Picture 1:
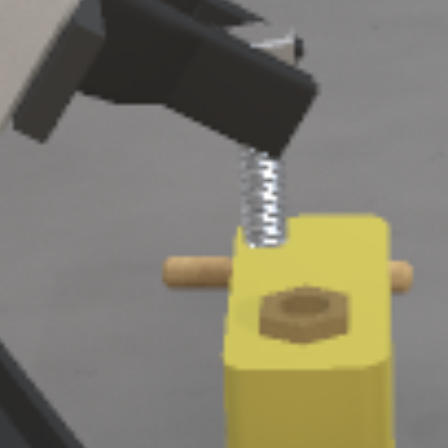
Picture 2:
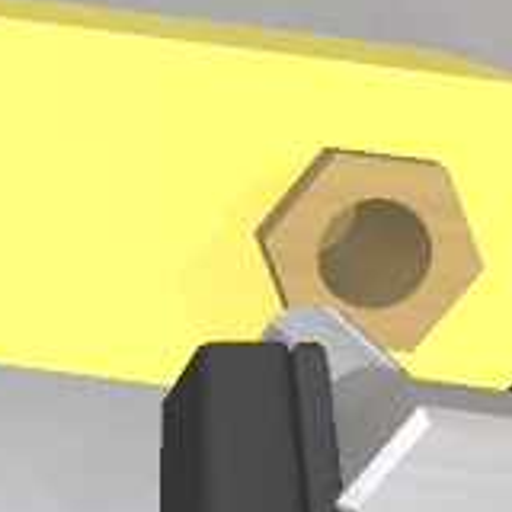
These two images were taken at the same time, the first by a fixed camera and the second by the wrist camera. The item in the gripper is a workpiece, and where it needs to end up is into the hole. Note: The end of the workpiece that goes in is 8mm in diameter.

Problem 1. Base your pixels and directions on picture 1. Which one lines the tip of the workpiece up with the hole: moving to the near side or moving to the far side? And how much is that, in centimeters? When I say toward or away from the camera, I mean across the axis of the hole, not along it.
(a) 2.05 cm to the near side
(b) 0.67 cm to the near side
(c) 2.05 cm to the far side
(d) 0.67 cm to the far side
b
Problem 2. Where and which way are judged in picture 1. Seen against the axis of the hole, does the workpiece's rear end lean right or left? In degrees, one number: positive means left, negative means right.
0
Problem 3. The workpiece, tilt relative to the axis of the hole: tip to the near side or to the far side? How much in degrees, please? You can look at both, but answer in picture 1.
Near side, 1°
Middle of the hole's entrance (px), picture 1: (304, 305)
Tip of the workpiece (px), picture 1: (265, 241)
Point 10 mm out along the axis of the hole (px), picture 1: (302, 250)
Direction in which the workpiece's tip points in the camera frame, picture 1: [0.04, 0.99, 0.13]
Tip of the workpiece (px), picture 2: (308, 352)
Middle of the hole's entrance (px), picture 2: (374, 254)
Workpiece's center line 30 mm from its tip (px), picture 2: (428, 482)
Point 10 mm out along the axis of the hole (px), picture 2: (414, 282)
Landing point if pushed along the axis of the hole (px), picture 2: (278, 323)
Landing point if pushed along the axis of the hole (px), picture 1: (267, 291)
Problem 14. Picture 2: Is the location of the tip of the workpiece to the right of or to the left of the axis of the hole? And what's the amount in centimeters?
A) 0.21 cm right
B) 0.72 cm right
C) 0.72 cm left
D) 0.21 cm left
C
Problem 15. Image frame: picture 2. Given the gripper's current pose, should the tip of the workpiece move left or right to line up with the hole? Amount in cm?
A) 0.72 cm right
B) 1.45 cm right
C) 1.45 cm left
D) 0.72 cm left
A
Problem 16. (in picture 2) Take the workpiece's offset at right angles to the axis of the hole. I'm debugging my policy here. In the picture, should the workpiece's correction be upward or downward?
Upward
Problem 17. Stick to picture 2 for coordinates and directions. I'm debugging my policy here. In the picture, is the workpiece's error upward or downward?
Downward
